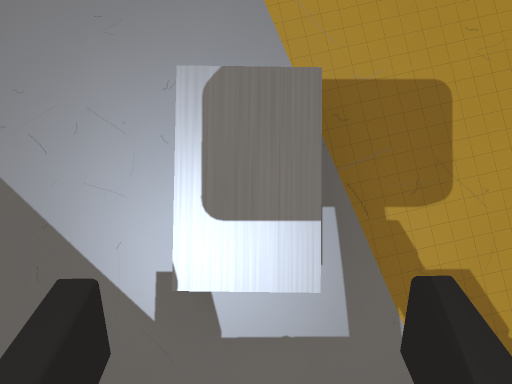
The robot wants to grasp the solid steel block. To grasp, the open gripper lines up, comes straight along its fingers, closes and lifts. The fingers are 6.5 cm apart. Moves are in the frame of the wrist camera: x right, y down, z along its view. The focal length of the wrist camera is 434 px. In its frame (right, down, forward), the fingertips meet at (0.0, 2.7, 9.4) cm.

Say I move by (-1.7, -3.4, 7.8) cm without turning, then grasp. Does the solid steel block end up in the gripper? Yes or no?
No
